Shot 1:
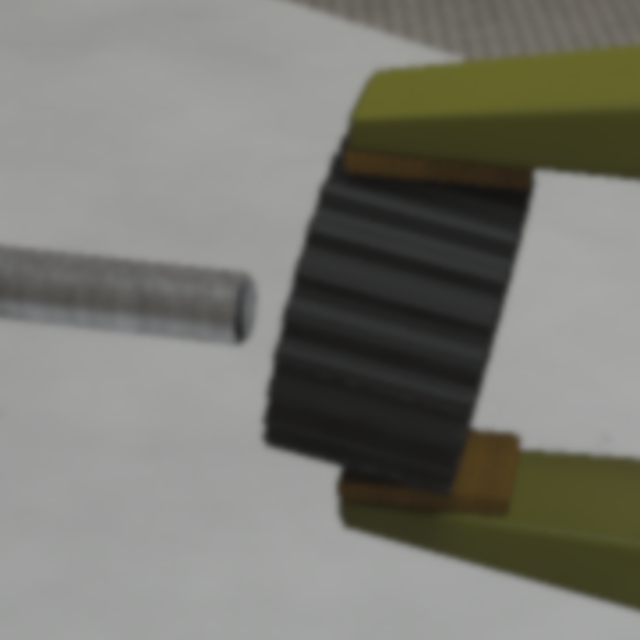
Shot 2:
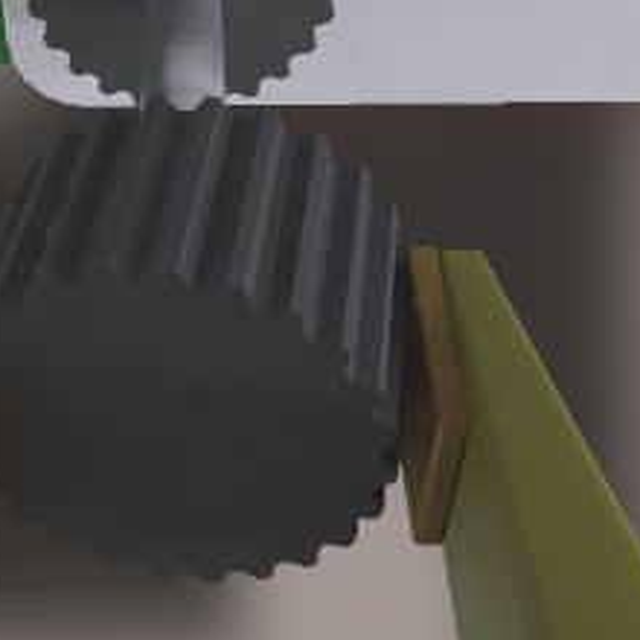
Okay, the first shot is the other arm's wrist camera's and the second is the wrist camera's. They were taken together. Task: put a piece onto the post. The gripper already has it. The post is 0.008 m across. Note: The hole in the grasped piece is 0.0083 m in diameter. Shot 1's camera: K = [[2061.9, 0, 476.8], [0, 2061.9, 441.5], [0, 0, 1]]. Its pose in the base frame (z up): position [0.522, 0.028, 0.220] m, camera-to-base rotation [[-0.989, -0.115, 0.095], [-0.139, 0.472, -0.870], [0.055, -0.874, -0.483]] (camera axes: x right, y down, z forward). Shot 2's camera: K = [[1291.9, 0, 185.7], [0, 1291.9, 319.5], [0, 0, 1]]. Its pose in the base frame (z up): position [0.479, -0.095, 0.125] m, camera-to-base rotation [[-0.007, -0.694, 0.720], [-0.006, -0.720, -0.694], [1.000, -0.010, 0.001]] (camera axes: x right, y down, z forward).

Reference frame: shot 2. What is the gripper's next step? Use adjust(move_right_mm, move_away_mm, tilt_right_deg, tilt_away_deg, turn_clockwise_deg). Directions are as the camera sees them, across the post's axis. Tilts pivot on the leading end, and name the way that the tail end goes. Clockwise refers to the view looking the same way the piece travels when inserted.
adjust(-1.7, -3.4, 10, 0, 0)
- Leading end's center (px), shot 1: (309, 287)
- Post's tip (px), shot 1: (250, 310)
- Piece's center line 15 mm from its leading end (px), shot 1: (445, 325)
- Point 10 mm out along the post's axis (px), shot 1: (343, 320)
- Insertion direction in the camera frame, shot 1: [-0.99, -0.12, 0.10]
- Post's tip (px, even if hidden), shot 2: (184, 195)
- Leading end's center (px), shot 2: (205, 267)
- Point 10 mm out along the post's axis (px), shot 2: (185, 272)
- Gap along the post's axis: 5.6 mm
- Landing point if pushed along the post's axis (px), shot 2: (204, 225)
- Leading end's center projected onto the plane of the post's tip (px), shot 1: (257, 282)
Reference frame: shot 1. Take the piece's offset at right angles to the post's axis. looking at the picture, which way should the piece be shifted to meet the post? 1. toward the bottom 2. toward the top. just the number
1
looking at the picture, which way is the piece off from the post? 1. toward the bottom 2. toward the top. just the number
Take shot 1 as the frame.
2
